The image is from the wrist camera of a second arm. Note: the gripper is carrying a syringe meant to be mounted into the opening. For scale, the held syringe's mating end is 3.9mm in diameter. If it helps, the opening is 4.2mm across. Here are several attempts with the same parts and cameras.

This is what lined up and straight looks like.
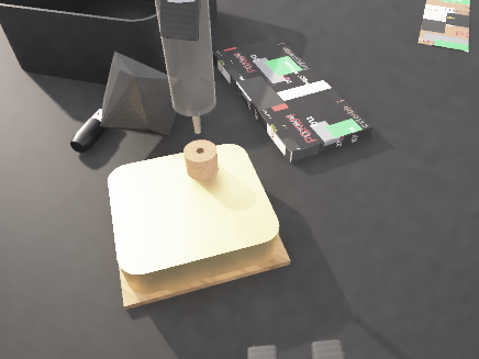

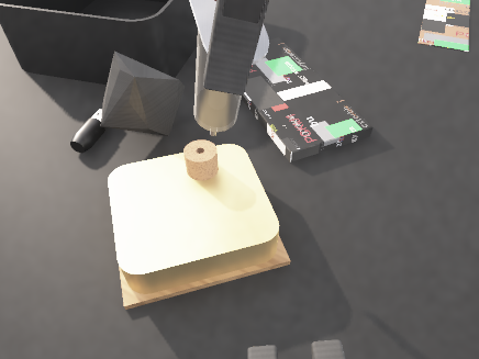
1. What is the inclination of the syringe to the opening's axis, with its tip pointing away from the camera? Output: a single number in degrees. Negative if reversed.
19
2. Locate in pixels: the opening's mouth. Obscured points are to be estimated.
(200, 150)
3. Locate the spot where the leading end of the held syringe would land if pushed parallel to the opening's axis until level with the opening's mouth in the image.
(214, 150)

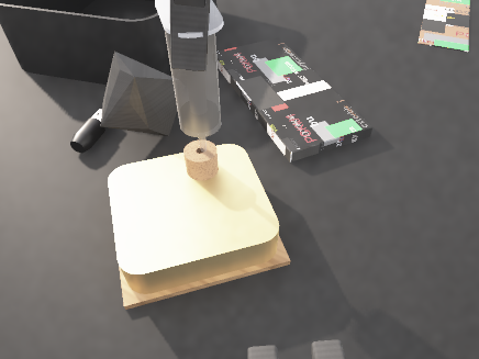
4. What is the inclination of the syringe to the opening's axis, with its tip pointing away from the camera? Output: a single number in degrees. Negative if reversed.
0
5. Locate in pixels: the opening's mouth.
(200, 150)
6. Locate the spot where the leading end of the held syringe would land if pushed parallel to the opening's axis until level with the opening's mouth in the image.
(203, 150)

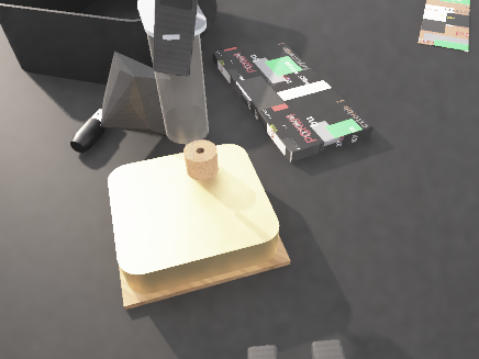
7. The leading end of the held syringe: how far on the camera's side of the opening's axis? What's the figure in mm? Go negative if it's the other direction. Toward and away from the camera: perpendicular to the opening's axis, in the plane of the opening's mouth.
6
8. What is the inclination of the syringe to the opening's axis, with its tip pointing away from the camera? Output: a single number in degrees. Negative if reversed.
-2
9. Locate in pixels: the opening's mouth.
(200, 150)
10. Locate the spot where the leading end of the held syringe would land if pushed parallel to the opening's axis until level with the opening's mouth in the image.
(191, 160)
